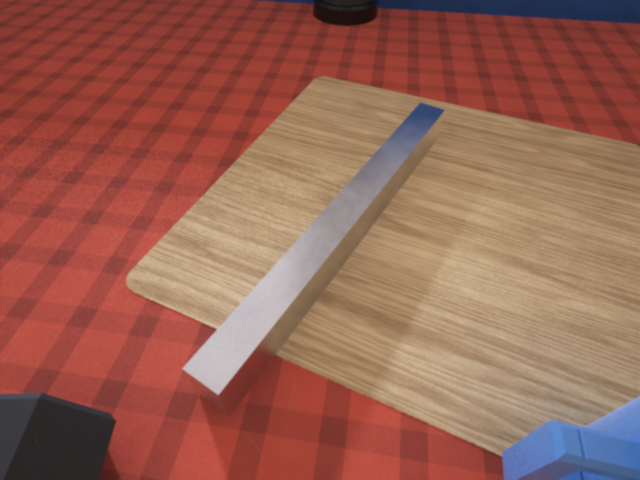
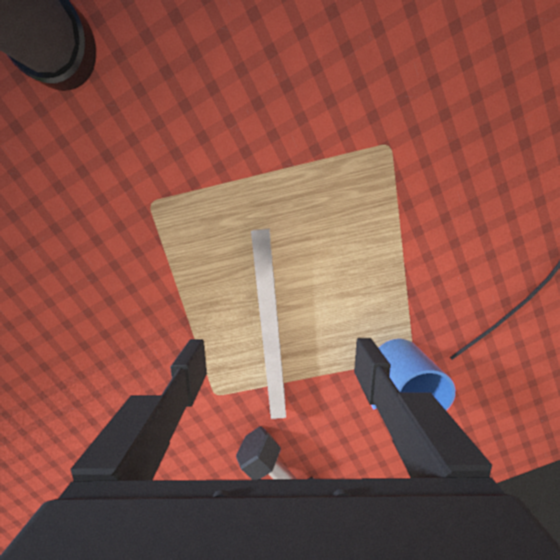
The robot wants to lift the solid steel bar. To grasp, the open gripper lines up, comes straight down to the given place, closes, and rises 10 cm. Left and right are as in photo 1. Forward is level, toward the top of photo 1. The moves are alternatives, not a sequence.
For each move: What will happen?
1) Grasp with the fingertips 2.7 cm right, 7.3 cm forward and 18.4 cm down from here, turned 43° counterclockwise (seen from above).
It slips out as the fingers close.
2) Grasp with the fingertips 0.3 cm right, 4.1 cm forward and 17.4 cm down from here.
It swings in the fingers, since they grip too far from its center of mass.
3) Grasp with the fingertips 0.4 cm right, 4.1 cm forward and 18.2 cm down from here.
It swings in the fingers, since they grip too far from its center of mass.
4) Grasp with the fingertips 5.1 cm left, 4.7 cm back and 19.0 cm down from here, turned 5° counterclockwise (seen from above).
It's held firmly, and lifts cleanly.
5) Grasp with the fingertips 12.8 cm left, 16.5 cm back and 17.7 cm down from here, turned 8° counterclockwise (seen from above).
It swings in the fingers, since they grip too far from its center of mass.
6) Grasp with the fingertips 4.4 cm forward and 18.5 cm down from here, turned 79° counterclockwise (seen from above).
A finger hits the solid steel bar on the way in.
